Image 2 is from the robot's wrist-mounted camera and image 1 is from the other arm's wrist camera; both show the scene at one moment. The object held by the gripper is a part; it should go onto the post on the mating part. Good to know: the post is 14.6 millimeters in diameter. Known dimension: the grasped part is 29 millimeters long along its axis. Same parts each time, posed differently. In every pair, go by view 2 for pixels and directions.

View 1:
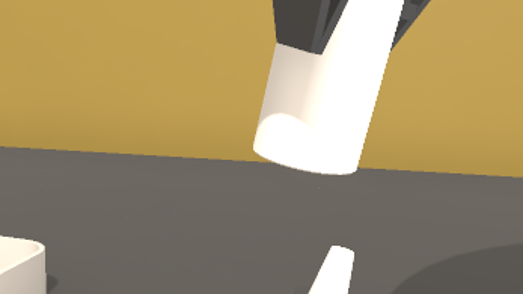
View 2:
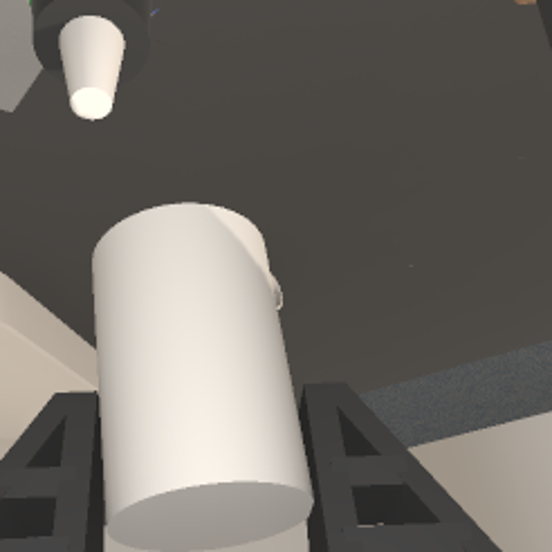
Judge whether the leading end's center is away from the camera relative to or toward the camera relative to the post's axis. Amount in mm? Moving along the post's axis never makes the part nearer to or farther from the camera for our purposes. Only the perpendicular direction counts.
away, 8 mm
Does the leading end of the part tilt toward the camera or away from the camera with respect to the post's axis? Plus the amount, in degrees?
toward, 1 degree
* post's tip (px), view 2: (91, 103)

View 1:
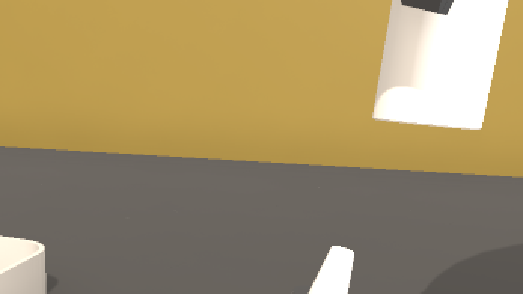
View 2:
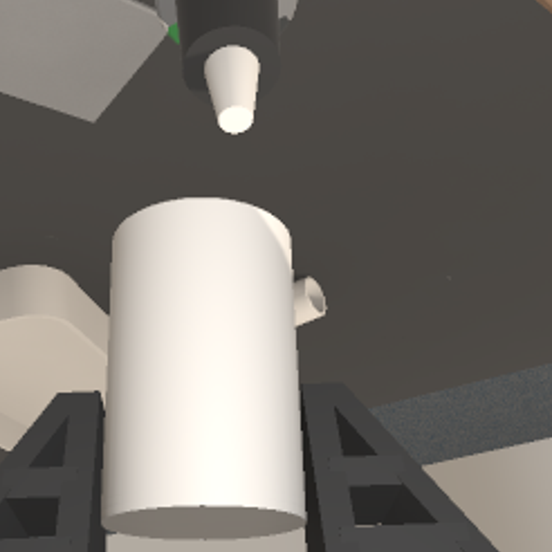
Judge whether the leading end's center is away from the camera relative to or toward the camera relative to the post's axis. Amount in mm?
toward, 6 mm
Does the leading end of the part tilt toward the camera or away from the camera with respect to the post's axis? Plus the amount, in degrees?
toward, 10 degrees
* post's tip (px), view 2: (235, 119)
